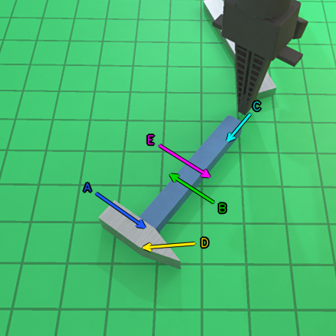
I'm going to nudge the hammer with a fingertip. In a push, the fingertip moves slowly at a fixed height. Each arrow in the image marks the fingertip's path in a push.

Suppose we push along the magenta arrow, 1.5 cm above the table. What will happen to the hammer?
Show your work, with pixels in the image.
The push goes from [159, 145] to [208, 176].
In the image, it goes mostly right.
The center of mass is at [142, 226].
The push's line passes above the center of mass.
Pushing right, above the center of mass, turns it clockwise.
Answer: It slides, and turns clockwise by about 20° (seen from above).
